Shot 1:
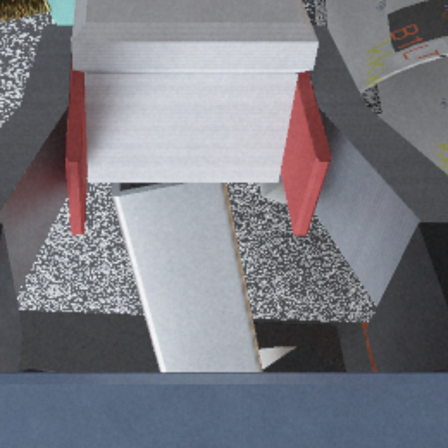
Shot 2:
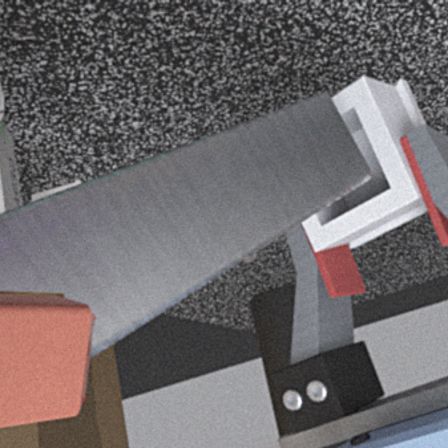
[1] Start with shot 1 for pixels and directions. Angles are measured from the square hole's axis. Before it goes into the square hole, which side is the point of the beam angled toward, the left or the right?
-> It's angled toward the left.
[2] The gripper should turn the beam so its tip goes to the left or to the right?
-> So the tip goes to the right.
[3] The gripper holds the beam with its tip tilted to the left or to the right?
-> The tip is tilted to the left.
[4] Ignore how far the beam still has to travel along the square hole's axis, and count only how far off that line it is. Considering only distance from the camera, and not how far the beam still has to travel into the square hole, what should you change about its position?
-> Move it closer to the camera
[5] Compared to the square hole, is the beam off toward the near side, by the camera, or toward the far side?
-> Toward the far side, 2.4 mm.
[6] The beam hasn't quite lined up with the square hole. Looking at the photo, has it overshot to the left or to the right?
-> It has overshot to the left.
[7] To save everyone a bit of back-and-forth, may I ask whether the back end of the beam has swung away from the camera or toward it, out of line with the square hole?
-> Toward
